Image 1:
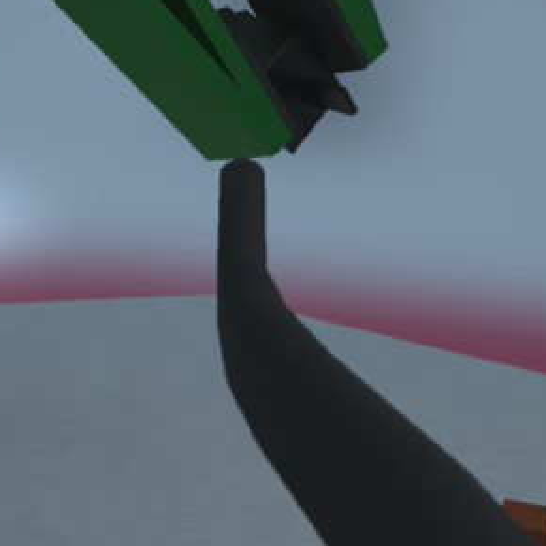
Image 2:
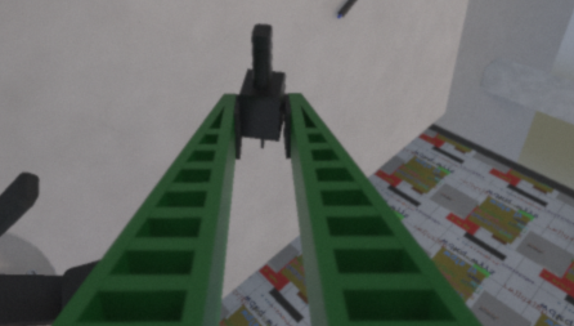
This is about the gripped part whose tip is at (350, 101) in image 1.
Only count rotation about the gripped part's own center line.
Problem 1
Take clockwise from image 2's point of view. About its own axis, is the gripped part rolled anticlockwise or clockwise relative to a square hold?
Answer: Clockwise
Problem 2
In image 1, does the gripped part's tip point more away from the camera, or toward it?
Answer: Toward
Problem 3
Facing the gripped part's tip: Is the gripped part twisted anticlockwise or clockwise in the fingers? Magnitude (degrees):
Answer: Anticlockwise, 10 deg
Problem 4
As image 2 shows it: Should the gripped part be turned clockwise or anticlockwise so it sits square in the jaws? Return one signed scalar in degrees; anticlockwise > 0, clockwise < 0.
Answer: 10
